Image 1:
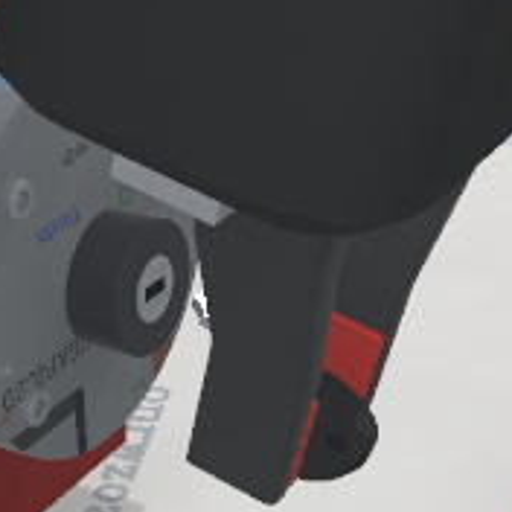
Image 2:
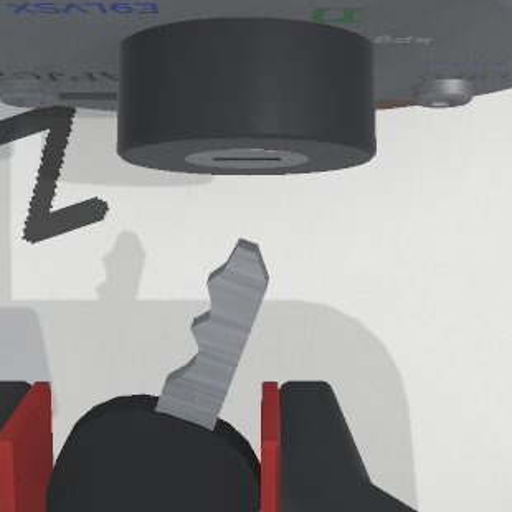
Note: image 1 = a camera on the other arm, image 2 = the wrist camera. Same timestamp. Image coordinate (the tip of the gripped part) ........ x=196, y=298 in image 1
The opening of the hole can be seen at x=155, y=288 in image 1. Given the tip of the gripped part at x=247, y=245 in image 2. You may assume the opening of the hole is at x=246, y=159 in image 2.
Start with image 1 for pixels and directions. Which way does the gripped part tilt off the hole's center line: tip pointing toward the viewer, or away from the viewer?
Away
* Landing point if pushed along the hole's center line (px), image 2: x=247, y=159
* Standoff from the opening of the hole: 8.7 mm
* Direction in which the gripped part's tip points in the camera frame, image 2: [0.33, -0.89, -0.31]
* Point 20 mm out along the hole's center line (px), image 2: x=246, y=359
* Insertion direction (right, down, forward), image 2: [0.00, -1.00, 0.09]
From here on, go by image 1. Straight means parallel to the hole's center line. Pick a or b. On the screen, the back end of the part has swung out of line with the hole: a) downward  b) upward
a
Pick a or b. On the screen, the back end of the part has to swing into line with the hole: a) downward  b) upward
b
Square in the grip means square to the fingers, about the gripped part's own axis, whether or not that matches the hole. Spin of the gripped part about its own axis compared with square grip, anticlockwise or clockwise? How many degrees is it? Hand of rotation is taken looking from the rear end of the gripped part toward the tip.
4.2° anticlockwise
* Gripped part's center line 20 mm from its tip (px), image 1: x=264, y=374
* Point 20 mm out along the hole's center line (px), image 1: x=252, y=311
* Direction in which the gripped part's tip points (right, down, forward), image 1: [-0.58, -0.68, 0.45]
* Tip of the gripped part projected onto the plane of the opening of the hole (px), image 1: x=155, y=289
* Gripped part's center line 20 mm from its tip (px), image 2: x=187, y=410
